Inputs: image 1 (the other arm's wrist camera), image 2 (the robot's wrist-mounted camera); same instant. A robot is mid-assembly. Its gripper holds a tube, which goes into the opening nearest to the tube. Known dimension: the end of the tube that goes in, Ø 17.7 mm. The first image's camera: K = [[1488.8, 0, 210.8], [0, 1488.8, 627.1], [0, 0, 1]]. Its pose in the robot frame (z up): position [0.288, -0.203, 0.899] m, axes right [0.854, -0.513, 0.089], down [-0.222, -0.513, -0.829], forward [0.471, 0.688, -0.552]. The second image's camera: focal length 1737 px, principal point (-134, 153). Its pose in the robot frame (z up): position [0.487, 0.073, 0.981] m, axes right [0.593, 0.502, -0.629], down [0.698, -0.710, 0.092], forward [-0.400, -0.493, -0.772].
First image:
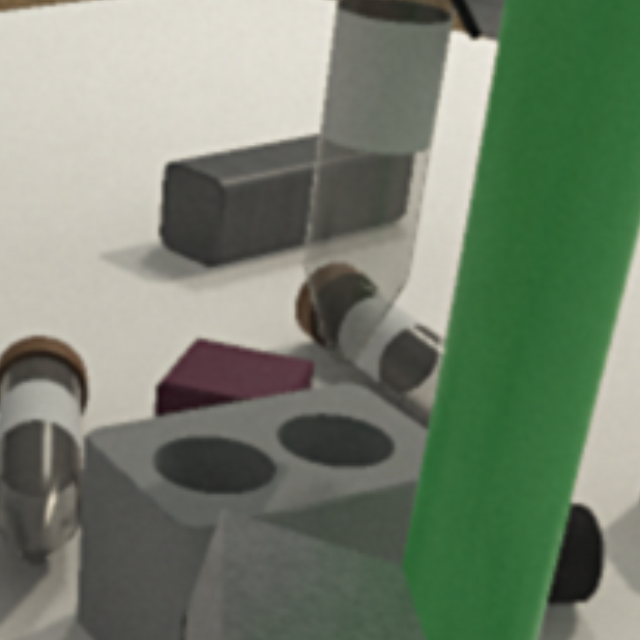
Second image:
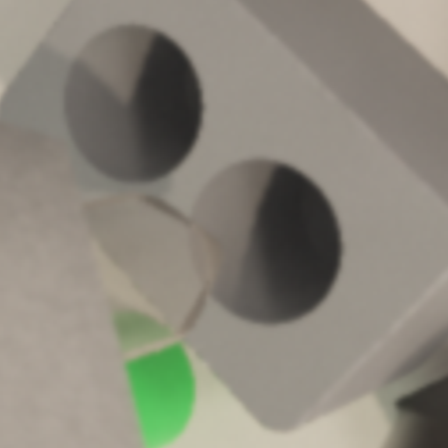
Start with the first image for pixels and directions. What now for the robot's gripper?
It's lined up and straight, so guide it straight in.
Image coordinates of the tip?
(343, 359)
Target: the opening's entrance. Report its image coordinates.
(335, 440)
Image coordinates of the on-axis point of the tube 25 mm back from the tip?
(364, 215)
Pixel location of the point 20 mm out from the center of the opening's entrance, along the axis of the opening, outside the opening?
(351, 333)
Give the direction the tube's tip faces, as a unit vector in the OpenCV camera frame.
[-0.09, 0.83, 0.55]
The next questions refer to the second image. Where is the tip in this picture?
(205, 252)
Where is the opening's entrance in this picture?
(263, 242)
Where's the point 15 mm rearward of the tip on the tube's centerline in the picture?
(141, 270)
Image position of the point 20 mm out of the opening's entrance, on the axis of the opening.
(184, 264)
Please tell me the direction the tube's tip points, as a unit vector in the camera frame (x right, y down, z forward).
[0.63, -0.09, 0.77]
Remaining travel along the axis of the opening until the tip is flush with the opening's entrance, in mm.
15.0 mm
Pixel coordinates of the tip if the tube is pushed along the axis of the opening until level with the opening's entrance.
(263, 235)
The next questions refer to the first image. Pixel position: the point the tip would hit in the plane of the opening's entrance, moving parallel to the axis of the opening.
(331, 438)
